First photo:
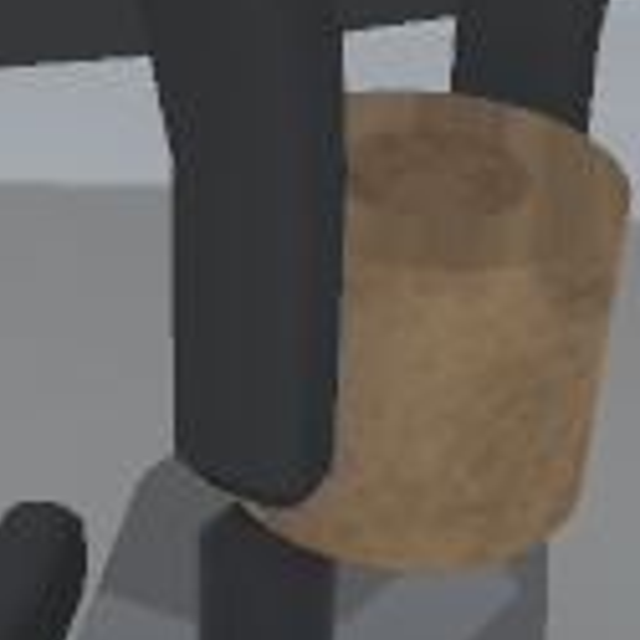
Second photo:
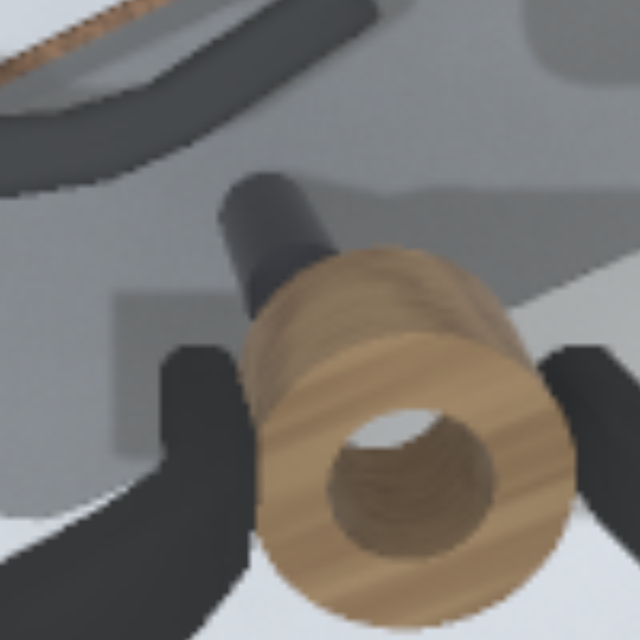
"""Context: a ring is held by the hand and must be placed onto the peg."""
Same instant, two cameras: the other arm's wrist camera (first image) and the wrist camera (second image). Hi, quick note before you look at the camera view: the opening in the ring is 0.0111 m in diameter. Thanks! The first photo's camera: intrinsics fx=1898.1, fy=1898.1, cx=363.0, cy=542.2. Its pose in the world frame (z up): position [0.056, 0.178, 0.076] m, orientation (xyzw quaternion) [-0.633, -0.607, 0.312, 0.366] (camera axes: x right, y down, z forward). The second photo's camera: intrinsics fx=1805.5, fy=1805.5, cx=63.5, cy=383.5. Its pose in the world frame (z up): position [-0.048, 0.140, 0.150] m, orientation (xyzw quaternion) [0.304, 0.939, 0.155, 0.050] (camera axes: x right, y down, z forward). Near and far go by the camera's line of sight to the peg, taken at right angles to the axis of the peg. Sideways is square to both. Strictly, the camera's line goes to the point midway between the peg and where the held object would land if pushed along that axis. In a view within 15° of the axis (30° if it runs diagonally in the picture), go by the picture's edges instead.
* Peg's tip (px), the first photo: (269, 509)
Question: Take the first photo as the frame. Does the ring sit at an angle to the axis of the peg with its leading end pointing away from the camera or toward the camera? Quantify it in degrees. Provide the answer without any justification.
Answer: Away, 4 degrees
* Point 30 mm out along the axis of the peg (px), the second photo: (365, 438)
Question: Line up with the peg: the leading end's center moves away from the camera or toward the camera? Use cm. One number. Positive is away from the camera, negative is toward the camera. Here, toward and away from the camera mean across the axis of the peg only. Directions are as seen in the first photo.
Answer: -0.20
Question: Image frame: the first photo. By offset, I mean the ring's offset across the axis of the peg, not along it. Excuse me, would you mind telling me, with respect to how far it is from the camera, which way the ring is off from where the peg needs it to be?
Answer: Too far from the camera
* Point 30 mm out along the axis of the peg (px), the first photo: (282, 10)
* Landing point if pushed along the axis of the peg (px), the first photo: (398, 498)
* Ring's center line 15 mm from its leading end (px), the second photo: (403, 462)
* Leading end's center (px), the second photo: (379, 381)
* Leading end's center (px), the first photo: (401, 462)
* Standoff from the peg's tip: 0.25 cm
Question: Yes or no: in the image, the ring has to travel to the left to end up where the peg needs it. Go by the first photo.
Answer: Yes
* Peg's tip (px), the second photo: (303, 302)
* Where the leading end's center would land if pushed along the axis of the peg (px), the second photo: (373, 371)
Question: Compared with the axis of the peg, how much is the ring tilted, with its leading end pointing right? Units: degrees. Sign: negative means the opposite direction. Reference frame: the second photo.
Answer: 4
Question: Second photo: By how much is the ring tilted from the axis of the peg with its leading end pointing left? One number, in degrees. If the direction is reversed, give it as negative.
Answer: -4
